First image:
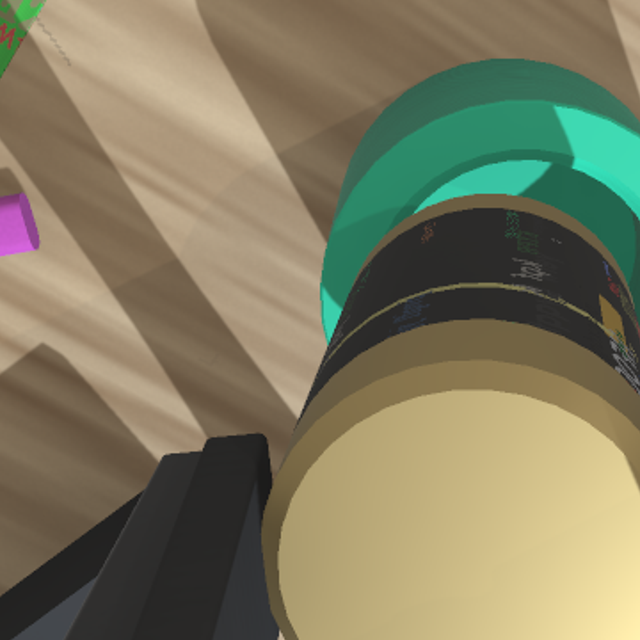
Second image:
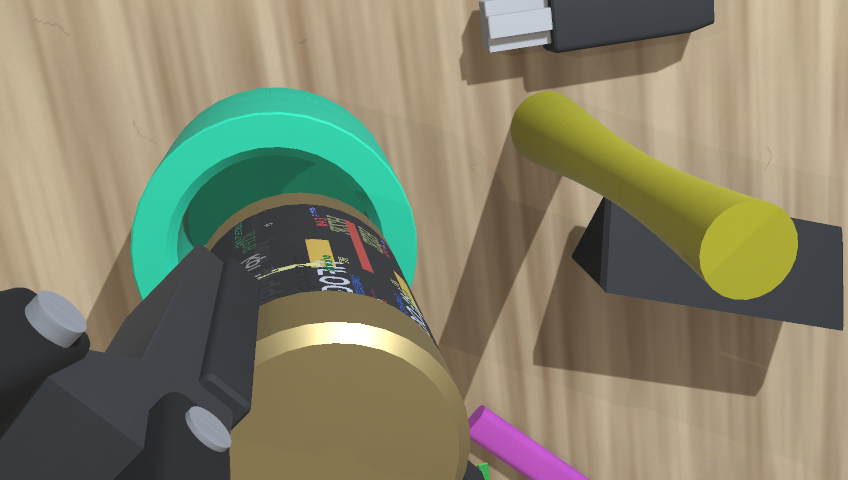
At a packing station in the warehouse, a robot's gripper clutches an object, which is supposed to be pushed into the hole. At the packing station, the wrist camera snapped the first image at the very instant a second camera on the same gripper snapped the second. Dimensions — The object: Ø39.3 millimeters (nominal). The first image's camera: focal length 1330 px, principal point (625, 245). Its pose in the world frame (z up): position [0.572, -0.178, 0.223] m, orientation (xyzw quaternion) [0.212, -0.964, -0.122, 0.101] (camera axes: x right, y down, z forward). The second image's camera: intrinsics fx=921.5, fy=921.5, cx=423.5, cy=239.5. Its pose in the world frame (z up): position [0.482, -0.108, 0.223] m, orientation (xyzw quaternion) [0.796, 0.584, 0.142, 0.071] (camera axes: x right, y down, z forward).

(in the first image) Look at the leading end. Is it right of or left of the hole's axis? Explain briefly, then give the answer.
Leading end at (492, 328), hole at (524, 299)
Gap along the axis ≈ 10.5 mm
Pushed straight in, it lands at (488, 303)
Its miss has a component of 36.5 px left
Scale that way ≈ 6.94 px/mm
Offset = 36.5 / 6.94 = 5.3 mm
Answer: Left
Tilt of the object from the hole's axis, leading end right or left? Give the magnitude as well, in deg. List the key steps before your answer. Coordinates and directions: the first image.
Leading end at (492, 328)
50 mm back along its center line: (479, 499)
If it were straight, that would be at (515, 495)
The difference has a component of 36.1 px left
At about 9.96 px/mm, that's 36.1 / 9.96 = 3.6 mm
Its back end leans asin(3.6 / 50) = 4° that way, so its leading end points right
Answer: 4° right
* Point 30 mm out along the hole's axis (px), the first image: (542, 376)
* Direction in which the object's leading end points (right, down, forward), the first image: [-0.07, -0.29, 0.96]
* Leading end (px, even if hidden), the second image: (297, 286)
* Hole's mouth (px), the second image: (277, 253)
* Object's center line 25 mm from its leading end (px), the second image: (307, 340)
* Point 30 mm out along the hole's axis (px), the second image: (275, 304)
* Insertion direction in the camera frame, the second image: [-0.14, -0.28, 0.95]
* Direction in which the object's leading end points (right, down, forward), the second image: [-0.19, -0.32, 0.93]
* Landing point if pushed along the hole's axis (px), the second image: (296, 269)
